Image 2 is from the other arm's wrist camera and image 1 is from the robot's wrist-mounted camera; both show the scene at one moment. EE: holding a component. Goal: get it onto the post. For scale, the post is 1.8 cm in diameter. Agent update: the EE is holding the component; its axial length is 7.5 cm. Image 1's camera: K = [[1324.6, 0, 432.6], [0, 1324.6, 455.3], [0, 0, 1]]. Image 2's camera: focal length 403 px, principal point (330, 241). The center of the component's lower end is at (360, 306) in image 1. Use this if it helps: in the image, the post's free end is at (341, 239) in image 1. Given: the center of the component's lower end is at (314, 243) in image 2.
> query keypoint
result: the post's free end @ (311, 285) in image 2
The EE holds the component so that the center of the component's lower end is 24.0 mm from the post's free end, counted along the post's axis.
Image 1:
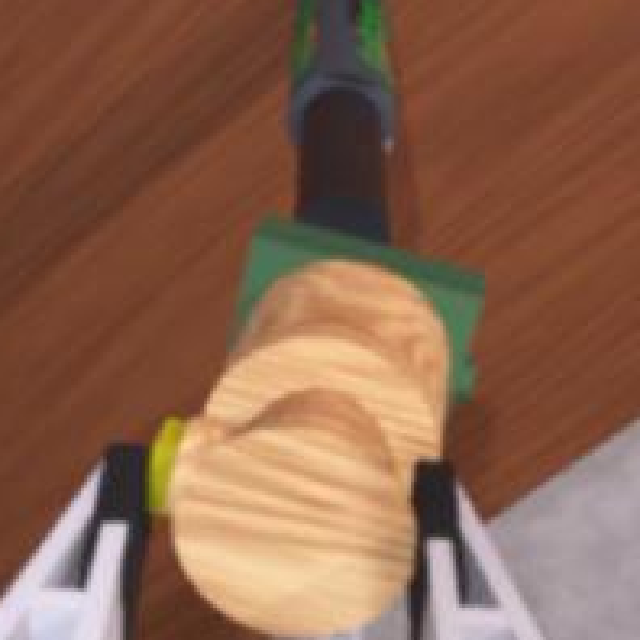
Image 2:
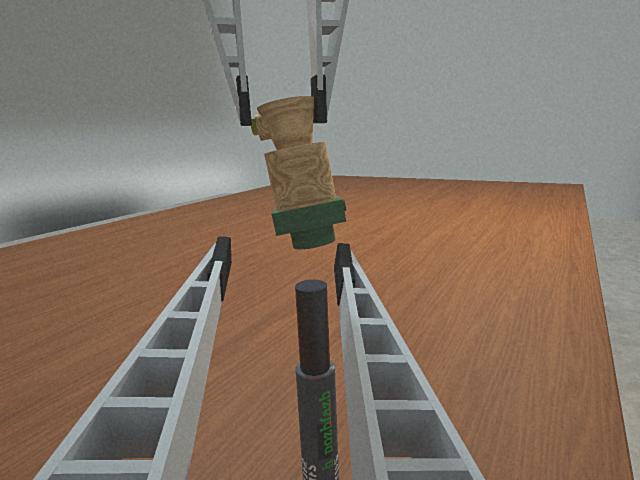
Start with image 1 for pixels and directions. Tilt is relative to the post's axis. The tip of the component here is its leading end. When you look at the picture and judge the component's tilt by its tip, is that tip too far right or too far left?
The tip is too far right.

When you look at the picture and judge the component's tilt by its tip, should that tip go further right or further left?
The tip should go further left.

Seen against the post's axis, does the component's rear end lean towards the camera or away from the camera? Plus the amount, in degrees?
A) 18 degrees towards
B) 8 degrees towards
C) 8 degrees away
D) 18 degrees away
B

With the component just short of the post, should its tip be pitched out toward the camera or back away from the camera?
Out toward the camera

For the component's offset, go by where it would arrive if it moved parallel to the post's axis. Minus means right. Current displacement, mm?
-3.1 mm

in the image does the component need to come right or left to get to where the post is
left
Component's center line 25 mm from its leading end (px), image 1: (343, 367)
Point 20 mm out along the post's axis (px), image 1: (342, 293)
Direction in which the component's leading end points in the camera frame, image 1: [0.06, -0.47, 0.88]
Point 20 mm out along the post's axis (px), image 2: (309, 251)
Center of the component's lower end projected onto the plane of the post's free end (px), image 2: (316, 284)
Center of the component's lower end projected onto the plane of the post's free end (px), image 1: (358, 240)

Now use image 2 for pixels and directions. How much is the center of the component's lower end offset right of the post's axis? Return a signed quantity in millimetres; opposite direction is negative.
3.1

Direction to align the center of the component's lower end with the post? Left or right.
Left
